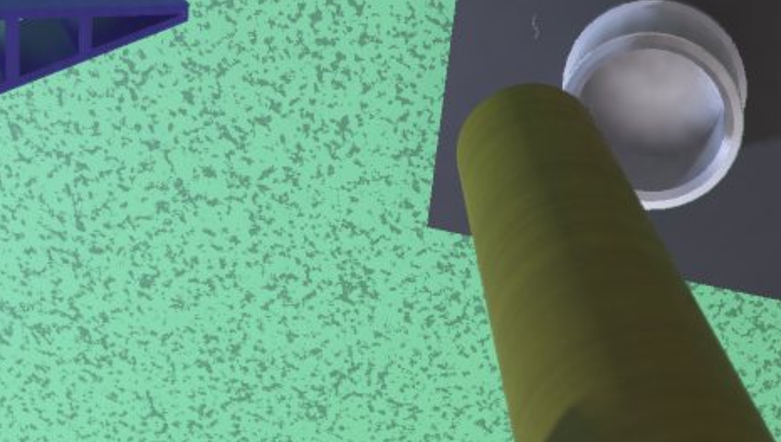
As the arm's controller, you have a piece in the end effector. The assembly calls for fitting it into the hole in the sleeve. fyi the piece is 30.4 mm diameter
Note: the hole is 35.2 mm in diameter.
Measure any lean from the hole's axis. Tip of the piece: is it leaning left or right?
Left.
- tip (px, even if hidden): (528, 147)
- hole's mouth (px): (649, 125)
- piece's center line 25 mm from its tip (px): (548, 200)
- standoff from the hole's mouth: 18.9 mm
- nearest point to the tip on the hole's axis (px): (646, 154)
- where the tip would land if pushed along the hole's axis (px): (541, 118)
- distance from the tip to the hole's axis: 25.2 mm
